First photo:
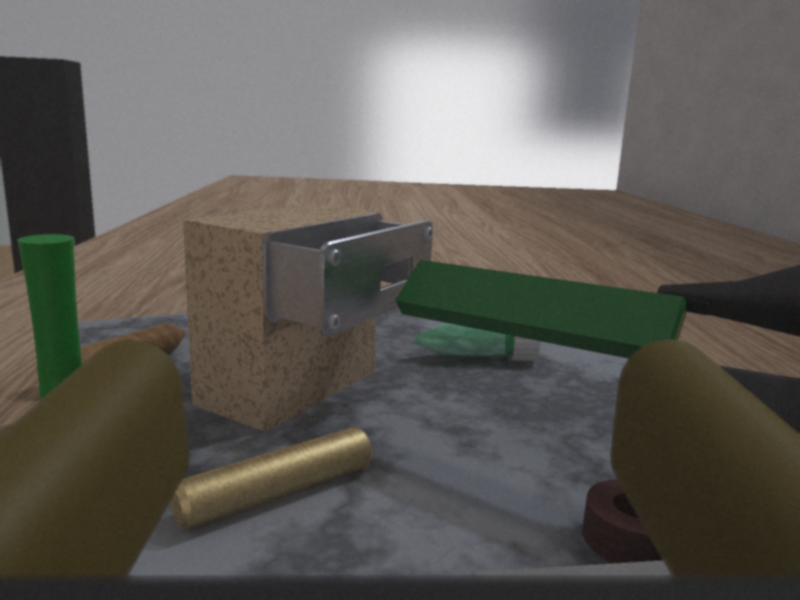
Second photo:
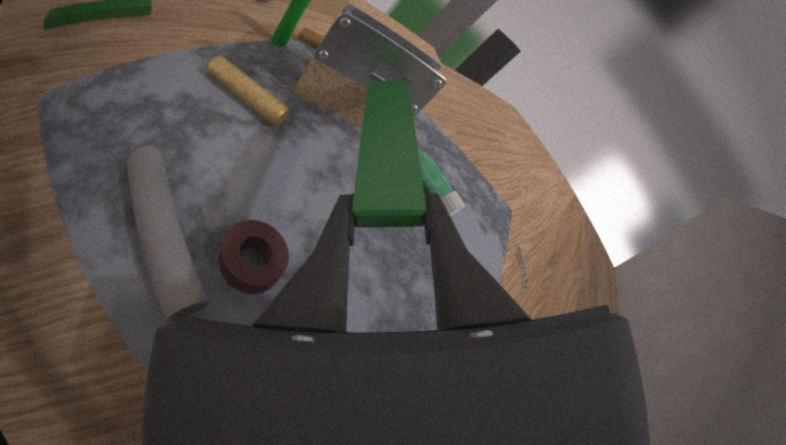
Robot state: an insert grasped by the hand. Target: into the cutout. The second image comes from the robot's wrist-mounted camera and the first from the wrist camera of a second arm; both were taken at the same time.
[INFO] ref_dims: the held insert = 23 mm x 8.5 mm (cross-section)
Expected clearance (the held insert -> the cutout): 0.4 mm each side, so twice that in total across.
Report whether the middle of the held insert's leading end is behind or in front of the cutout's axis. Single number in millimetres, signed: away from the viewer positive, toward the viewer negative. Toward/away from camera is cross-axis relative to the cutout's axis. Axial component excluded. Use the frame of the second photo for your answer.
2.9
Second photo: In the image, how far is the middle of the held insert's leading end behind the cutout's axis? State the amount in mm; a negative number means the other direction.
2.9
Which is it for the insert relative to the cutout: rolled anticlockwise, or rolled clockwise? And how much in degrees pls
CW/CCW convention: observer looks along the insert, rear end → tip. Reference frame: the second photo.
36 deg anticlockwise
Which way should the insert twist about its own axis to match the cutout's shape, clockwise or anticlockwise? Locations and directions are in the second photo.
clockwise
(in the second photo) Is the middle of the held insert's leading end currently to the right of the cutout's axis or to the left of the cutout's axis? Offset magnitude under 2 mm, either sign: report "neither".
left
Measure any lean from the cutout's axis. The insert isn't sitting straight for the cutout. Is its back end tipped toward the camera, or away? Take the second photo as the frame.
Toward
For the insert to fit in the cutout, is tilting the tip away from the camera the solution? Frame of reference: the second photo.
No
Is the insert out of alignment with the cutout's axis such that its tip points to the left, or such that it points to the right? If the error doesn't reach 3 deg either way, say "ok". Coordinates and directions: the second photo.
ok
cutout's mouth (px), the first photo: [397, 273]
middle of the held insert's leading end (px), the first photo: [408, 286]
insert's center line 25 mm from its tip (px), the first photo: [462, 295]
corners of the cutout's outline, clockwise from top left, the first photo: [381, 267], [412, 257], [411, 278], [381, 289]
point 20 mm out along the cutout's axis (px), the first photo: [439, 281]
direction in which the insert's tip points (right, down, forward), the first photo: [-0.84, -0.15, 0.53]
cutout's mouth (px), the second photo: [393, 77]
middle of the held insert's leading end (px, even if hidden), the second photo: [388, 86]
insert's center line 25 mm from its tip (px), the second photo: [388, 104]
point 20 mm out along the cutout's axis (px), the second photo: [394, 91]
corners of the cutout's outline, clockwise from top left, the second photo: [382, 62], [413, 82], [404, 92], [373, 73]
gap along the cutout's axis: 6.3 mm
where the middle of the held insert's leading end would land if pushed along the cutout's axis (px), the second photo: [388, 82]
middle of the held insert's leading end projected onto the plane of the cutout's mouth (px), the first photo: [395, 283]
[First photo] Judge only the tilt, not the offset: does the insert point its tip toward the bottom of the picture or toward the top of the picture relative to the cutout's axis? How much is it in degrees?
1 deg down
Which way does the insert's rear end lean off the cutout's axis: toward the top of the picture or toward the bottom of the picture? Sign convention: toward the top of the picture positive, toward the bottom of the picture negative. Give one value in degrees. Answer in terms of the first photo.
1
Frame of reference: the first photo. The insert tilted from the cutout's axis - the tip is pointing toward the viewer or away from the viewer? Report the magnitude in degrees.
2 deg away
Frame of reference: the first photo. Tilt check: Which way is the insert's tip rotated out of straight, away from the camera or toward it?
The tip is rotated 2° away from the camera.
